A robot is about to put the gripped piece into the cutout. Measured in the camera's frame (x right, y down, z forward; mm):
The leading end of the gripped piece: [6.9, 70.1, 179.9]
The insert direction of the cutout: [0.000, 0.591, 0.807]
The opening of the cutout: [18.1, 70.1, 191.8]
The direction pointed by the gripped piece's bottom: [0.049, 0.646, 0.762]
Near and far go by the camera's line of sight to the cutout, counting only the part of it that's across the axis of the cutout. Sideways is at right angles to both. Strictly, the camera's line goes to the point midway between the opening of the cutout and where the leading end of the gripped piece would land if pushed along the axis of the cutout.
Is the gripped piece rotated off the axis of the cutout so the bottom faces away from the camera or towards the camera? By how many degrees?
Towards, 3 deg

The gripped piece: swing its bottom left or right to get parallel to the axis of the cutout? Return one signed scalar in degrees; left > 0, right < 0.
4

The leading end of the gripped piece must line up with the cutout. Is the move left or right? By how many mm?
Right, 9 mm

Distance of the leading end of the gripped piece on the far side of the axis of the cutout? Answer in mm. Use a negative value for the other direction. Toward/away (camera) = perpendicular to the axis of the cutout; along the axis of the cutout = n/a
-9
